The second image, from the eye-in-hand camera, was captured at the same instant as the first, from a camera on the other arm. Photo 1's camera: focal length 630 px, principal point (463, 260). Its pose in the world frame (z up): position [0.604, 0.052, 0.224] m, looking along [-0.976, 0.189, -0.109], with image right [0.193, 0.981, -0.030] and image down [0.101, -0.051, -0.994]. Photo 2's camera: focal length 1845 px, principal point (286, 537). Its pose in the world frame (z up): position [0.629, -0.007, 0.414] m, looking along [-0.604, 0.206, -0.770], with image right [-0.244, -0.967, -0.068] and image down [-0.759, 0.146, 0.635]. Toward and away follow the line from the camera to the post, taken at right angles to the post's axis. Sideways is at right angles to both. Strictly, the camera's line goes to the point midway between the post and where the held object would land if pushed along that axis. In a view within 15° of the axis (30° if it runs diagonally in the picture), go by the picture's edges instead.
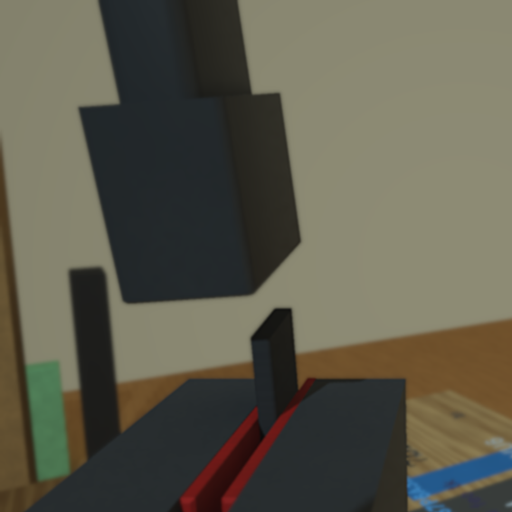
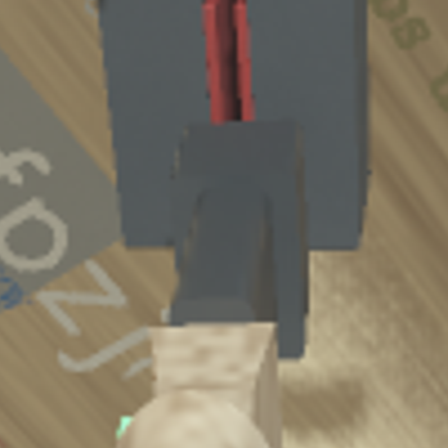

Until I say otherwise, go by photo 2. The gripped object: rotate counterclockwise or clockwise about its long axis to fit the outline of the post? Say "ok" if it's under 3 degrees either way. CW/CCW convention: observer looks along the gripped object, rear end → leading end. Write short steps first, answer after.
Across its leading end, its midline runs from (191, 213) to (306, 208)
Matched to the post, that would run from (190, 212) to (306, 209)
So it's rolled about 1° counterclockwise
Answer: ok

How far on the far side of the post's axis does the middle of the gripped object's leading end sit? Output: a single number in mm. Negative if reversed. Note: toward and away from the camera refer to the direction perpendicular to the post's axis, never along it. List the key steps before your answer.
Photo 2: leading end at (248, 210), post at (224, 213)
Photo 1: leading end at (224, 269), post at (272, 322)
Let g be the gap along the axis, d the offset away from photo 2's camera, and s the offset to the right in photo 2
s ≈ 2.6 mm
In photo 2 it looks -1.4 mm out along the axis: 0.36 g + 0.93 d - 0.01 s = -1.4
In photo 1 it looks 6.9 mm out along the axis: 0.94 g + 0.27 d + 0.23 s = 6.9
Solving: g = 8.0 mm, d = -4.6 mm
Answer: -4.6

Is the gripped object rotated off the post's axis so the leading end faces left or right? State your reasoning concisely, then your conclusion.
Leading end at (248, 210)
50 mm back along its center line: (219, 382)
If it were straight, that would be at (185, 383)
The difference has a component of 30.6 px right
At about 10.18 px/mm, that's 30.6 / 10.18 = 3.0 mm
Its rear end leans asin(3.0 / 50) = 3° that way, so its leading end points left
Answer: left

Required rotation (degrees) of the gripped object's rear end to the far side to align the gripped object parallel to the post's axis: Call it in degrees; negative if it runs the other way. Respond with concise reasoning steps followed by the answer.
If it were straight, the gripped object would be seen about 21° from end-on
It's seen about 20° from end-on
Its rear end leans 21 - 20 = 1° to the near side, so its leading end points to the far side
Answer: 1
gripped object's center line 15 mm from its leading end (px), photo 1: (201, 143)
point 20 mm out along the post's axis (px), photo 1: (258, 166)
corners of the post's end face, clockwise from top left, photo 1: (274, 307), (293, 307), (269, 338), (248, 338)
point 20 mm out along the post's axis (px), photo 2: (202, 271)
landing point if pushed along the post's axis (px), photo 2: (256, 189)
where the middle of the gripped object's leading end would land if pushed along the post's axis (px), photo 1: (231, 331)
